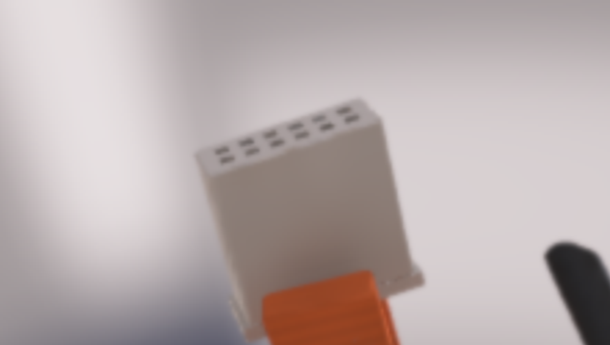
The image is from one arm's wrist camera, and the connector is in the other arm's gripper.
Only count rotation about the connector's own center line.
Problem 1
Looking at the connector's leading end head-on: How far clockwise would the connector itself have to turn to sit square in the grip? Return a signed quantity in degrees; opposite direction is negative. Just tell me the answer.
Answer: 14

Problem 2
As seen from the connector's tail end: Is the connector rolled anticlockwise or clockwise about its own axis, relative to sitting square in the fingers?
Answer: Clockwise

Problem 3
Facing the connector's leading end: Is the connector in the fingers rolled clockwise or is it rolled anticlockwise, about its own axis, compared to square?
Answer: Anticlockwise
